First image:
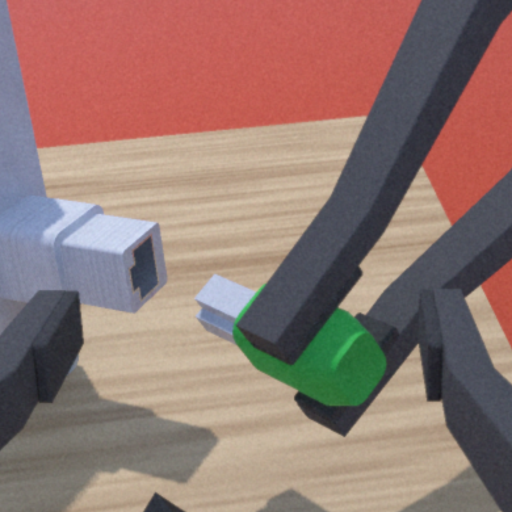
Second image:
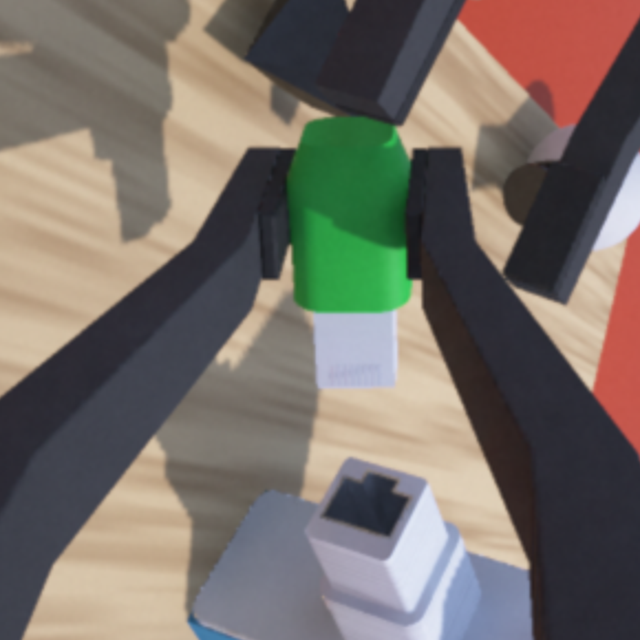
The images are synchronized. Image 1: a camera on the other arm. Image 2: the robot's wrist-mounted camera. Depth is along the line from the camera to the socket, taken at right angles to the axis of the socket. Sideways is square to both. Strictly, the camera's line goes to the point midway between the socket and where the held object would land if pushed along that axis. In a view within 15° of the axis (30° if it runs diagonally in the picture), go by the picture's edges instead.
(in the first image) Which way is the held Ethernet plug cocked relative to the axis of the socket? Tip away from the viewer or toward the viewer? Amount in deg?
away, 19°
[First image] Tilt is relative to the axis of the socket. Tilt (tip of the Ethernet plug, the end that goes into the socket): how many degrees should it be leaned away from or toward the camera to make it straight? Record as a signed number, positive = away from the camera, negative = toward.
-19°
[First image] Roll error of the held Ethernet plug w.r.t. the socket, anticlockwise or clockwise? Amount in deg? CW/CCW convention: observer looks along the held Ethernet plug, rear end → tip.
anticlockwise, 26°
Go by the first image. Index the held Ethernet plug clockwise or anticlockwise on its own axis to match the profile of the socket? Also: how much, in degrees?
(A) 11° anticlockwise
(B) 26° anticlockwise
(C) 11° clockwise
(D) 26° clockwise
D
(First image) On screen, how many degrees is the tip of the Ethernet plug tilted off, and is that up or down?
10°, up
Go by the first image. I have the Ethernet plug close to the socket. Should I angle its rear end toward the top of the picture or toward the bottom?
Top
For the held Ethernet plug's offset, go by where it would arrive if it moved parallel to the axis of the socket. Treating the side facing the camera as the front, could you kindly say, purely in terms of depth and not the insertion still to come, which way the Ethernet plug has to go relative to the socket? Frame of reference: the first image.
Toward the back
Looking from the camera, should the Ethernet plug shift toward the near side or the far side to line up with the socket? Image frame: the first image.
Far side
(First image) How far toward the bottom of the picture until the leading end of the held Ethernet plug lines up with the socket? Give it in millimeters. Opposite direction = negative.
-4.7
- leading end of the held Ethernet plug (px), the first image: (216, 302)
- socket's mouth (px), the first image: (145, 267)
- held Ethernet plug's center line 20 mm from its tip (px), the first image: (283, 333)
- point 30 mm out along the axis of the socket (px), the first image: (269, 288)
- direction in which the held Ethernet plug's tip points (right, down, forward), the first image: [-0.72, -0.26, 0.64]
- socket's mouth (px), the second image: (366, 506)
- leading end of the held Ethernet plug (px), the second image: (358, 376)
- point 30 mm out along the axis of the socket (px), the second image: (315, 390)
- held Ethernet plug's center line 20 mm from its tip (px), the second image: (353, 259)
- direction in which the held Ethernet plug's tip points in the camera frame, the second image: [0.01, 0.94, 0.34]
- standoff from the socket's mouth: 22.3 mm
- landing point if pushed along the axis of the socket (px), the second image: (392, 461)
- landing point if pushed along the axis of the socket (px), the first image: (124, 286)
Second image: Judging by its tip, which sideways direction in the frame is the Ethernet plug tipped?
Left
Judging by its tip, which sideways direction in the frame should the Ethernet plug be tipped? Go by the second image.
Right
